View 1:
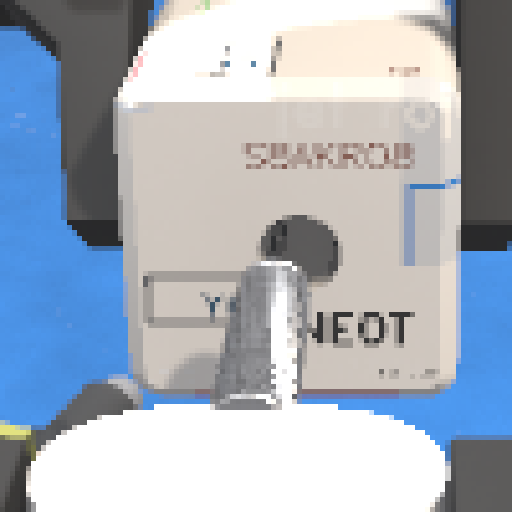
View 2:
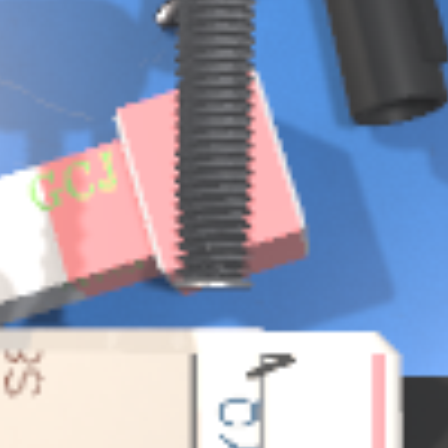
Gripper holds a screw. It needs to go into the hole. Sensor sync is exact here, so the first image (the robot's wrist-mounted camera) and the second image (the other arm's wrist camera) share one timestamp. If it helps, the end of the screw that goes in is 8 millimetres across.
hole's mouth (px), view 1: (299, 254)
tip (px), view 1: (274, 293)
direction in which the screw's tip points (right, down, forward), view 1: [-0.02, -0.33, 0.94]
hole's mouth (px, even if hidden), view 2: (184, 340)
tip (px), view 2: (212, 287)
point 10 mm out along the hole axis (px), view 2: (185, 233)
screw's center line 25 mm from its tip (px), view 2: (215, 27)
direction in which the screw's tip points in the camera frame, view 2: [0.00, 1.00, -0.10]
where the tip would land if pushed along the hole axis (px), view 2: (212, 341)
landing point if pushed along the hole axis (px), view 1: (277, 273)

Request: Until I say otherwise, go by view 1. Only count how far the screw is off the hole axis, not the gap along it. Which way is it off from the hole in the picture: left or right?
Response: Left

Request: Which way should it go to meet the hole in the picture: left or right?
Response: Right

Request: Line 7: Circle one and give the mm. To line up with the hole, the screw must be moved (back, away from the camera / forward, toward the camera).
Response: Forward, toward the camera, 2.6 mm

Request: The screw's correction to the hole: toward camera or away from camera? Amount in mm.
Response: Toward camera, 2.6 mm.

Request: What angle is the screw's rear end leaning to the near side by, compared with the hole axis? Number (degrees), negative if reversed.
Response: 3

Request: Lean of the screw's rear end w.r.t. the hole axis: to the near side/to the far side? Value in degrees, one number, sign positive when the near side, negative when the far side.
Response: 3

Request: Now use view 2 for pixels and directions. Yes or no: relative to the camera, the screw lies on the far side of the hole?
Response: Yes

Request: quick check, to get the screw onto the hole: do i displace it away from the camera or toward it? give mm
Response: toward the camera, 2.0 mm

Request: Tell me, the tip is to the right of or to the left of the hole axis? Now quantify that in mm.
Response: right, 2.6 mm

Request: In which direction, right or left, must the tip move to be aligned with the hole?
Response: left
